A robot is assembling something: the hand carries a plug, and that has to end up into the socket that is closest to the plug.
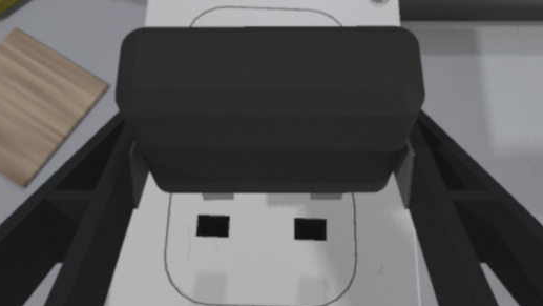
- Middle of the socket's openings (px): (261, 227)
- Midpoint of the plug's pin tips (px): (272, 191)
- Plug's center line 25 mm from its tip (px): (271, 145)
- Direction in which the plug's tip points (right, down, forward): [0.01, 0.46, 0.89]

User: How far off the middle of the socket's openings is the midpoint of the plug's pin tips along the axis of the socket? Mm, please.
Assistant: Unclear when looking along the axis: probably 11 to 27 mm. A look from the side would help.
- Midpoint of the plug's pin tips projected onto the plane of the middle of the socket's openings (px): (270, 211)

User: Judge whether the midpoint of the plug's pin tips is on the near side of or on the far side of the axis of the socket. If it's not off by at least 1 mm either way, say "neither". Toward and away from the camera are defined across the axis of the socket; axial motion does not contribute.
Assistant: Far side

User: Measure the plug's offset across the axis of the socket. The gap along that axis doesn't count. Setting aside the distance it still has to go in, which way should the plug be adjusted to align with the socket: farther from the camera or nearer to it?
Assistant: Nearer

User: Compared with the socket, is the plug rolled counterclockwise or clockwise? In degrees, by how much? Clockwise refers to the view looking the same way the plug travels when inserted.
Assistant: 1° counterclockwise

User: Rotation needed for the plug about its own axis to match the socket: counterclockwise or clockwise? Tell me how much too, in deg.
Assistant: 1° clockwise

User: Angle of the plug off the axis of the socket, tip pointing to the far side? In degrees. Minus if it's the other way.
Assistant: -1

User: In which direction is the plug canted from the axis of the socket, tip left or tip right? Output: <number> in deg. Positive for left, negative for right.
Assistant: -2

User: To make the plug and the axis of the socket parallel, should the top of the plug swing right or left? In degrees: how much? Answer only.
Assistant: 2° right
